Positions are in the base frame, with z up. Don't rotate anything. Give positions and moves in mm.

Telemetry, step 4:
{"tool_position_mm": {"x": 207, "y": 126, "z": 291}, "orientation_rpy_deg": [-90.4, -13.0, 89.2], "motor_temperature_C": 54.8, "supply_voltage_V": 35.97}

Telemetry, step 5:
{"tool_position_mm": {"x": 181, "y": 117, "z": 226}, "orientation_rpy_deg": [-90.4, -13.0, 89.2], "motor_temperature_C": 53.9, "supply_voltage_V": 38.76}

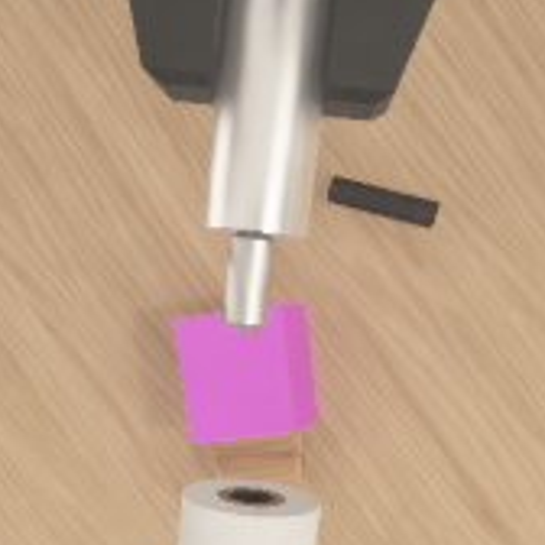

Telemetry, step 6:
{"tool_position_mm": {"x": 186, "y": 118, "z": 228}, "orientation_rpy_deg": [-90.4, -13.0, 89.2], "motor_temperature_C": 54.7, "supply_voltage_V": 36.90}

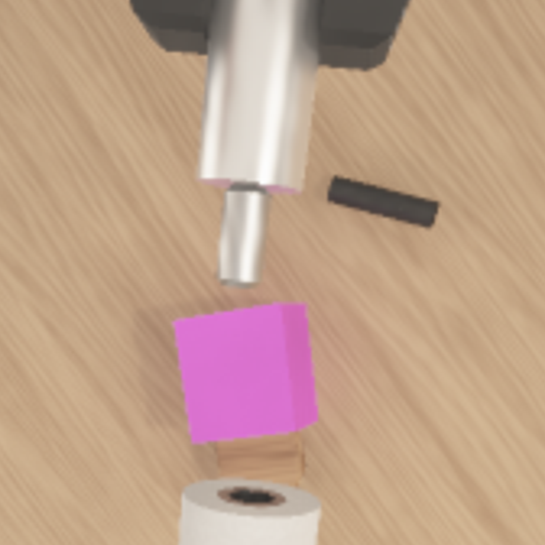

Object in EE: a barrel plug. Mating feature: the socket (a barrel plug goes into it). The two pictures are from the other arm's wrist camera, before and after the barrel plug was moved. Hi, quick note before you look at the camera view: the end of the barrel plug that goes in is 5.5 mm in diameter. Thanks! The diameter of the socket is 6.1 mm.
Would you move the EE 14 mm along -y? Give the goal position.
{"x": 186, "y": 104, "z": 228}
